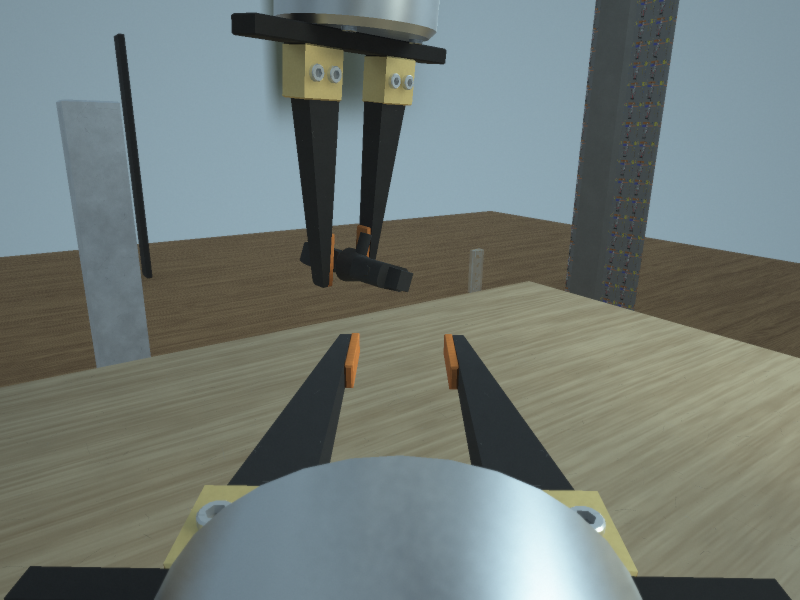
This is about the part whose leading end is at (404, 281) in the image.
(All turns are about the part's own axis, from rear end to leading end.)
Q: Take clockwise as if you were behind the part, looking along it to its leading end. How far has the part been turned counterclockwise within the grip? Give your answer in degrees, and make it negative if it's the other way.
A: 19.3

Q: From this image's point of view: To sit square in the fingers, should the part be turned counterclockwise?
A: yes

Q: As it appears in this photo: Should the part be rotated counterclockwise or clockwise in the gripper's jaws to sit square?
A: counterclockwise
